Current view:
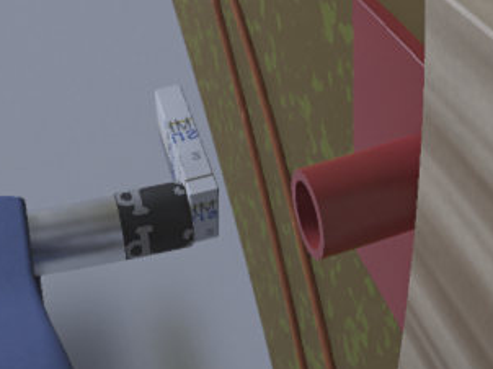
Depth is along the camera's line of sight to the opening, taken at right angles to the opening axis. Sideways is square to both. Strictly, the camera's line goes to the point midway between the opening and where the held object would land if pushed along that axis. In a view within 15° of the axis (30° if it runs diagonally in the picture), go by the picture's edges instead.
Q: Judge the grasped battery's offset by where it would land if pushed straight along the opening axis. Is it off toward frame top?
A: Yes
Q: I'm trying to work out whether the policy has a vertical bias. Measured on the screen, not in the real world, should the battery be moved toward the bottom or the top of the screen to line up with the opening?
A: Bottom
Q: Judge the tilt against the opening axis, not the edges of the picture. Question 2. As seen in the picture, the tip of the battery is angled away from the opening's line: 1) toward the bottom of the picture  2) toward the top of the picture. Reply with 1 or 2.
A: 1
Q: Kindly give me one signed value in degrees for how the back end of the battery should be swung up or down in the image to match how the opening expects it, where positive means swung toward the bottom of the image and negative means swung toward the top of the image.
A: +2°
